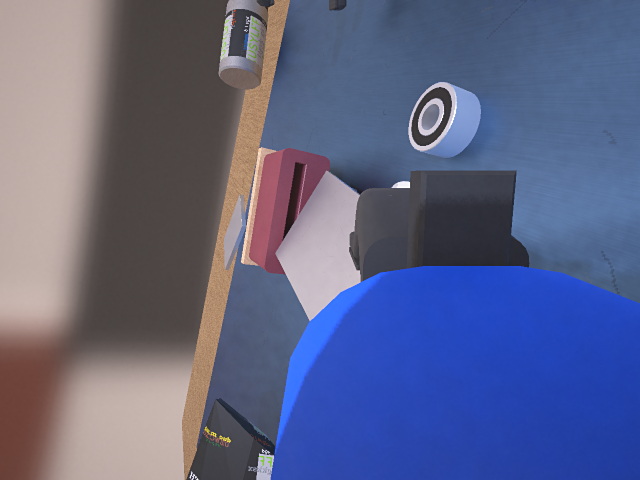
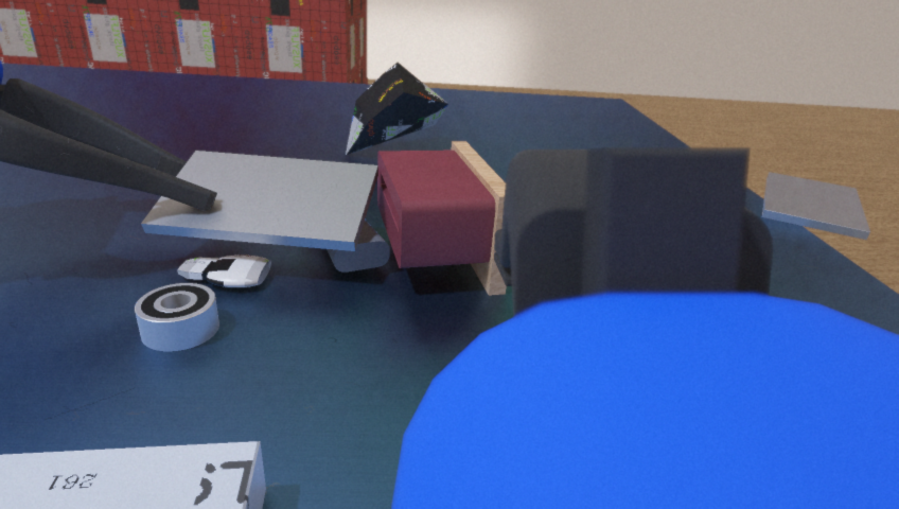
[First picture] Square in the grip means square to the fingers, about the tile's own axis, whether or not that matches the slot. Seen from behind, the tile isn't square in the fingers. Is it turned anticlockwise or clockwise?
clockwise
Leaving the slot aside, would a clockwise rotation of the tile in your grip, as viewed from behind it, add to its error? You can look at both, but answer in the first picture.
Yes
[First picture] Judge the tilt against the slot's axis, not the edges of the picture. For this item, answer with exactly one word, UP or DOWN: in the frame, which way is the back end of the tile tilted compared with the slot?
DOWN
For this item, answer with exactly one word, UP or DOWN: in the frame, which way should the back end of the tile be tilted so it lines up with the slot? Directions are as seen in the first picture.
UP
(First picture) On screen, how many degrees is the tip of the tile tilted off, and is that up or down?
18°, up
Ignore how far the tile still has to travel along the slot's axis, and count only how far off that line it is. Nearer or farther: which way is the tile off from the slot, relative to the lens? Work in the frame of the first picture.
Farther
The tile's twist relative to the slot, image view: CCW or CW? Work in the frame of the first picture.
CW
